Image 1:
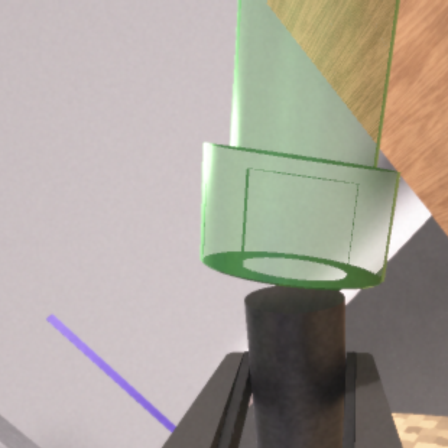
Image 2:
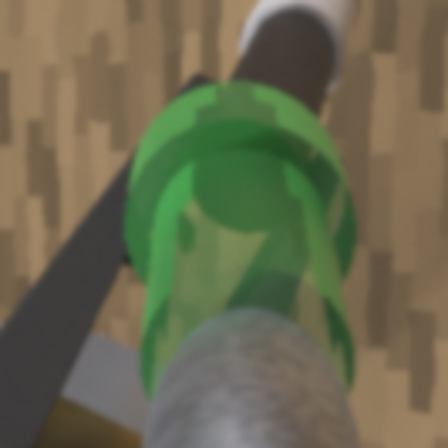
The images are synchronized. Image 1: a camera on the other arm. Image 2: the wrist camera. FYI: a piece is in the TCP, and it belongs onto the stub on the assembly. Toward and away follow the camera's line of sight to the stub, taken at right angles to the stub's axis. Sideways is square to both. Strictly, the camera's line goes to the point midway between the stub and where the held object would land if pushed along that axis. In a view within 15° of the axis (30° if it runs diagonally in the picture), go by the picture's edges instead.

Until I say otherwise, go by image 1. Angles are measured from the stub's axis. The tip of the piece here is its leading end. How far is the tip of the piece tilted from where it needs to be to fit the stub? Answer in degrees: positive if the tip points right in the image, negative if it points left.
-8°
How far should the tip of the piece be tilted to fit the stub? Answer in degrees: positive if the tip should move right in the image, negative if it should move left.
+8°
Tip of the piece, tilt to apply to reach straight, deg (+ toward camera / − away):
-3°
